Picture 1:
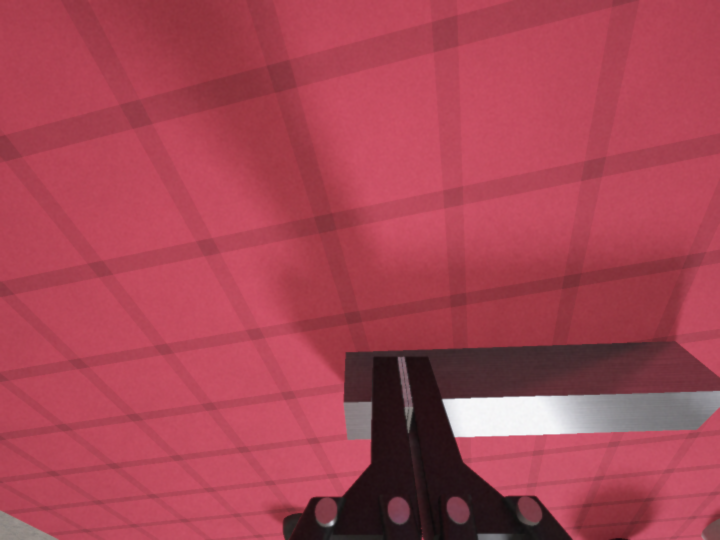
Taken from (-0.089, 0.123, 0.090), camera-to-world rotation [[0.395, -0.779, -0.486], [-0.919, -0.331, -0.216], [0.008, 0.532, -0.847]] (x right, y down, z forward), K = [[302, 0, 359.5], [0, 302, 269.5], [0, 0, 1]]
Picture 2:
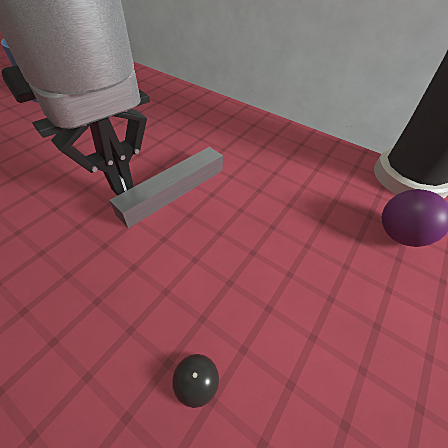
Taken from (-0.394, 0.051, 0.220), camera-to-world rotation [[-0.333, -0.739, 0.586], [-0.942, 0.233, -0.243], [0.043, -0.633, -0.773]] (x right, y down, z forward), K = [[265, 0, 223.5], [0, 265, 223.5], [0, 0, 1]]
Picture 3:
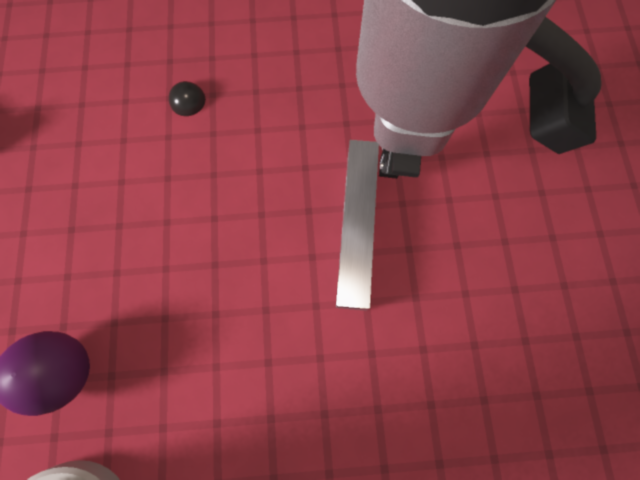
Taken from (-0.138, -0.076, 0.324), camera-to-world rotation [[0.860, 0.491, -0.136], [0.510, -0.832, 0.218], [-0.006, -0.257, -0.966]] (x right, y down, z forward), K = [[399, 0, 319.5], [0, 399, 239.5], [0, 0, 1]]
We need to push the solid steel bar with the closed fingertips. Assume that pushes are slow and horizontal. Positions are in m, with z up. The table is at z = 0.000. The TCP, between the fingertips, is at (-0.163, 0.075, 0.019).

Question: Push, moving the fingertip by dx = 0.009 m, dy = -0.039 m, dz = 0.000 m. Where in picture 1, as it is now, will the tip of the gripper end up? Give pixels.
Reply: (506, 383)

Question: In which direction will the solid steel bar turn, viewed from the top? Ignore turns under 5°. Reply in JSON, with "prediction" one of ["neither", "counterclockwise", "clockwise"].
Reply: {"prediction": "neither"}
